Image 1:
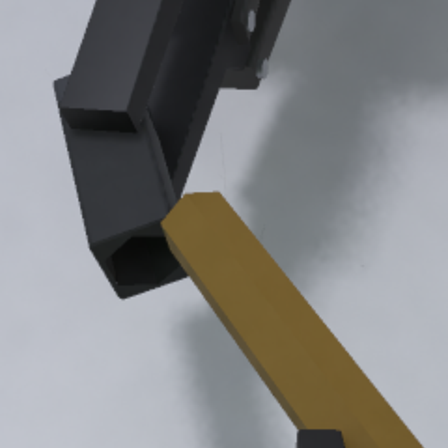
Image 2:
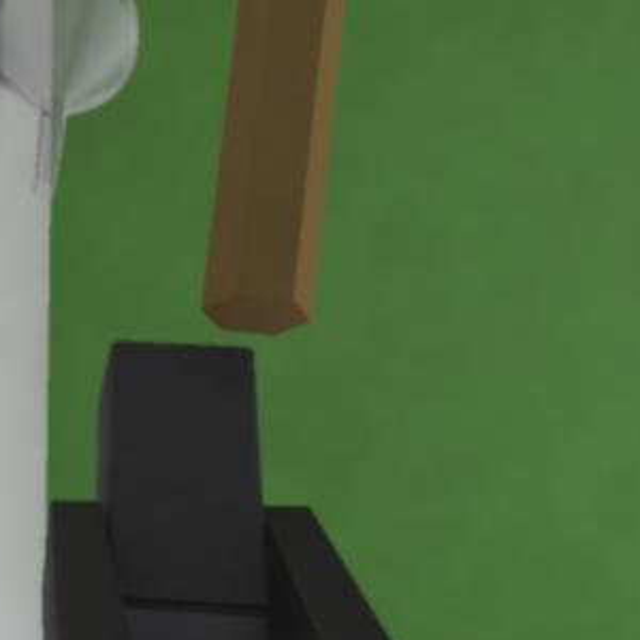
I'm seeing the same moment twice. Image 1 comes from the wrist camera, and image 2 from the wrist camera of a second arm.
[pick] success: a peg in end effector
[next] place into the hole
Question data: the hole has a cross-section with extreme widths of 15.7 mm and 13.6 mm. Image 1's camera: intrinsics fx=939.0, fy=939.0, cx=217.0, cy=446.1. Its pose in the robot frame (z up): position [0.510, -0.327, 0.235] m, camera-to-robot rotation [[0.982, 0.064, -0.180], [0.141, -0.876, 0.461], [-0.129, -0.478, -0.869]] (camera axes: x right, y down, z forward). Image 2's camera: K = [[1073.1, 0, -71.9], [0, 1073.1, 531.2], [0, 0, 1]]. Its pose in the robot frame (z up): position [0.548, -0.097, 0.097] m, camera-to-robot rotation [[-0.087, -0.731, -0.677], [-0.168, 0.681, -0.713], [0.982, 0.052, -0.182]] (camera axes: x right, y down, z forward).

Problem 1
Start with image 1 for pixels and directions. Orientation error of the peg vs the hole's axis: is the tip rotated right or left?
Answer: left
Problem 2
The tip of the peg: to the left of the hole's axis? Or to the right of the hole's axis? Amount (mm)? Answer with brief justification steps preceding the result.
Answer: Tip at (194, 221), hole at (145, 261)
Gap along the axis ≈ 2.0 mm
Pushed straight in, it lands at (192, 212)
Its miss has a component of 58.0 px right
Scale that way ≈ 5.52 px/mm
Offset = 58.0 / 5.52 = 10.5 mm
Answer: 10.5 mm right
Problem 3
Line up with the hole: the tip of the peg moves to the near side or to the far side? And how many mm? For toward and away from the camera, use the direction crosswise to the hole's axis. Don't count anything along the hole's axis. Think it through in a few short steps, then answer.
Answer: Image 1: tip at (194, 221), hole at (145, 261)
Image 2: tip at (255, 315), hole at (172, 376)
Let g be the gap along the axis, d the offset away from image 1's camera, and s the offset to the right in image 1
s ≈ 10.5 mm
In image 1 it looks -4.7 mm out along the axis: 0.78 g + 0.63 d - 0.02 s = -4.7
In image 2 it looks 10.3 mm across the axis (right is positive): -1.0 d + 0.08 s = 10.3
Solving: g = 1.9 mm, d = -9.5 mm
Answer: 9.5 mm to the far side
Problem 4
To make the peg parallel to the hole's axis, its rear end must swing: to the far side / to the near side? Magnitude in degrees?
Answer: 7° to the far side
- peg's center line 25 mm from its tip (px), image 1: (261, 311)
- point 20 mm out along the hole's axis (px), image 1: (167, 348)
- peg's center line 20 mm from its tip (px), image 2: (272, 168)
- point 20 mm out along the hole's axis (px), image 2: (169, 258)
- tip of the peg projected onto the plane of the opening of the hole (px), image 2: (256, 328)
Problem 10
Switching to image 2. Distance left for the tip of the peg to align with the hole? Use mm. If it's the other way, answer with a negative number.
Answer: +10.7
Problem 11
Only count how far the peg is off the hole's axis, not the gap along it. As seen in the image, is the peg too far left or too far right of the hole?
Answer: Too far right
